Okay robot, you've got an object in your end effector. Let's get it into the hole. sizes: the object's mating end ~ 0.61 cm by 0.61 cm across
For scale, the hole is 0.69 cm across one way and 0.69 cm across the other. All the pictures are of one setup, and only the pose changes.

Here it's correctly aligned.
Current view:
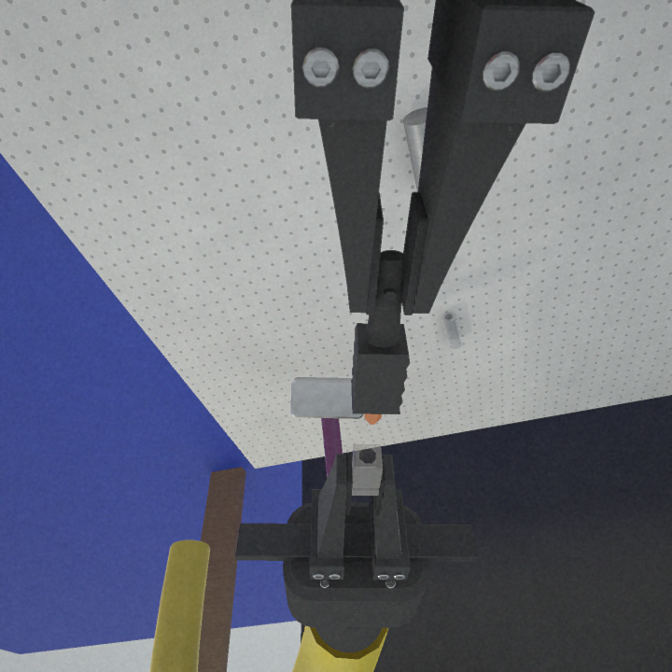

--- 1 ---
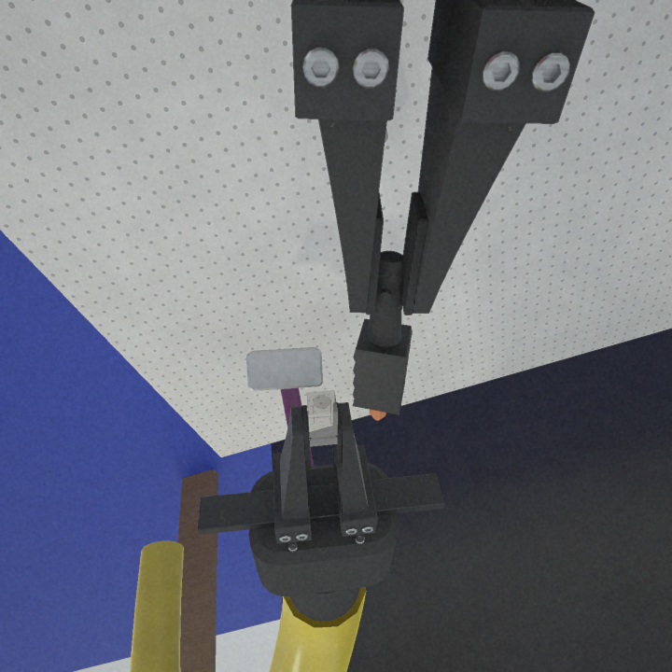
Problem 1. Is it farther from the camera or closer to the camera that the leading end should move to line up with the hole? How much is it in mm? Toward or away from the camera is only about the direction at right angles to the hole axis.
farther, 8 mm
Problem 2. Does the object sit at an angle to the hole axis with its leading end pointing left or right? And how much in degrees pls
right, 1°
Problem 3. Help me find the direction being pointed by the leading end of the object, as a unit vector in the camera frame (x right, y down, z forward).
[0.01, 0.70, 0.71]

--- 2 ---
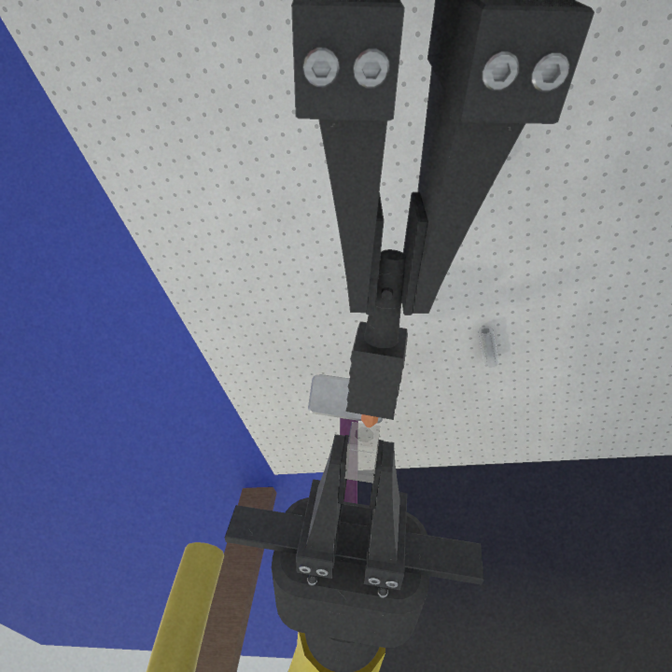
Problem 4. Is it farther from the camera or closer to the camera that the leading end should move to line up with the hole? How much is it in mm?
0 mm
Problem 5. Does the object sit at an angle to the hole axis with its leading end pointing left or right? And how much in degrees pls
left, 1°
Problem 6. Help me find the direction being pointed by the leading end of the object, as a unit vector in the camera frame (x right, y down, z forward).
[-0.04, 0.74, 0.67]

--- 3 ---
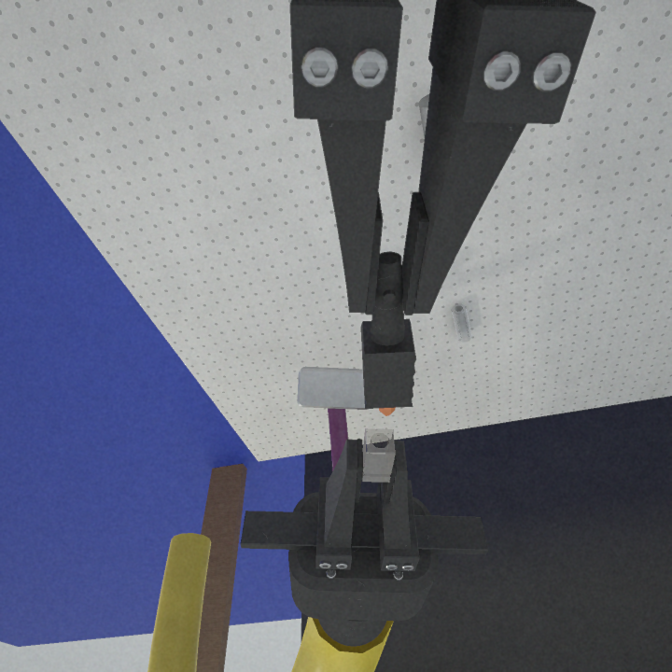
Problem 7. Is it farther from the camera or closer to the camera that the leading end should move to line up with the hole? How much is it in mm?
closer, 3 mm
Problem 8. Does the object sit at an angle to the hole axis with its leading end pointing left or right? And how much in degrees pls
right, 5°
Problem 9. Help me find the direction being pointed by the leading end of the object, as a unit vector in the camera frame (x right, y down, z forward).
[0.07, 0.68, 0.73]

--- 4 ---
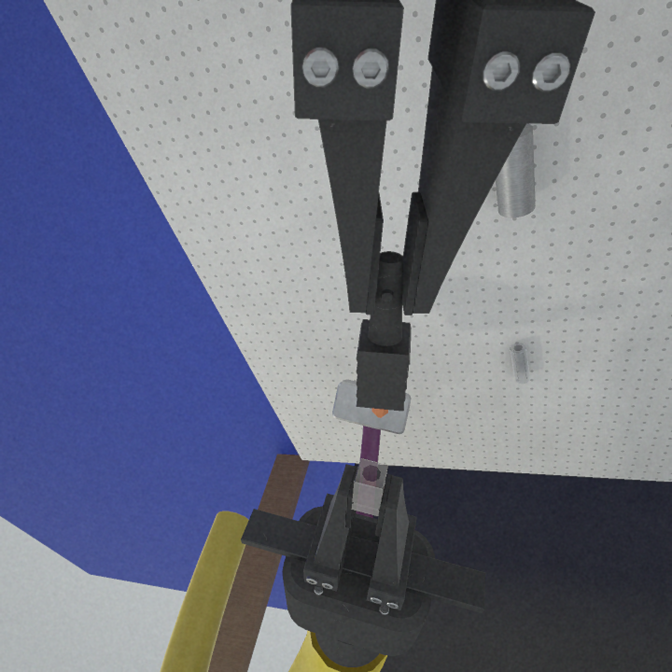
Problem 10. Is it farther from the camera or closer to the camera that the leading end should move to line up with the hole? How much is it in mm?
closer, 12 mm
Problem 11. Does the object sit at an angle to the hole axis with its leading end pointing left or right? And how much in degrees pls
right, 2°
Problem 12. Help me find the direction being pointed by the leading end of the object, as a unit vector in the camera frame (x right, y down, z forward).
[0.03, 0.69, 0.72]
